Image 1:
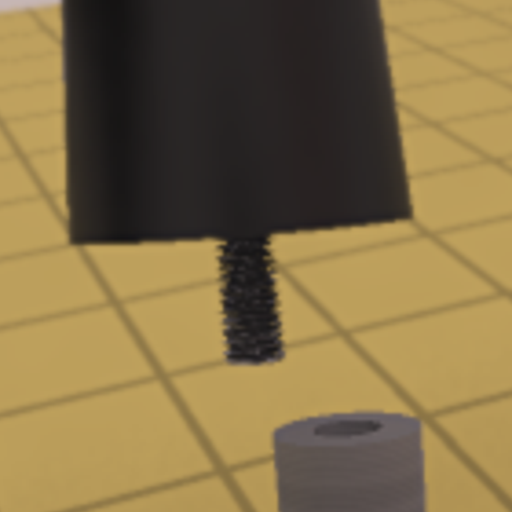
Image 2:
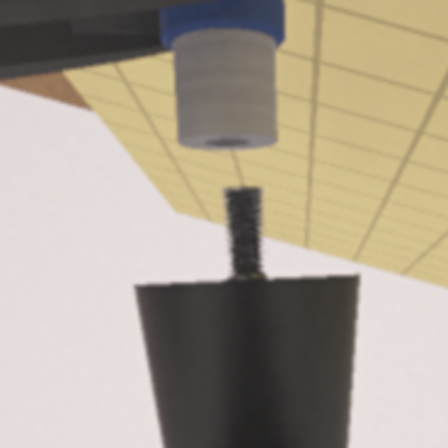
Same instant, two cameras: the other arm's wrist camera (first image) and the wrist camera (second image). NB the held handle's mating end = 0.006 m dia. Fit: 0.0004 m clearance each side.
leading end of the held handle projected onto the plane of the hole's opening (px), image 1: (262, 435)
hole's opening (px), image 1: (346, 428)
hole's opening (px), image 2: (228, 142)
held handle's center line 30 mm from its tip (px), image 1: (223, 22)
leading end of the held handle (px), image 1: (255, 361)

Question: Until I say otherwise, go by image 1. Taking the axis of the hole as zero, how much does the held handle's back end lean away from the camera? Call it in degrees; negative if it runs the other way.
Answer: 1.0
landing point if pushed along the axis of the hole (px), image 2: (240, 132)
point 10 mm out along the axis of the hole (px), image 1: (339, 324)
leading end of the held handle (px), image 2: (242, 188)
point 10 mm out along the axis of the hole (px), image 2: (230, 214)

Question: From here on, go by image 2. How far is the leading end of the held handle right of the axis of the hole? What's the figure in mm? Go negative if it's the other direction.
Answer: 1.8
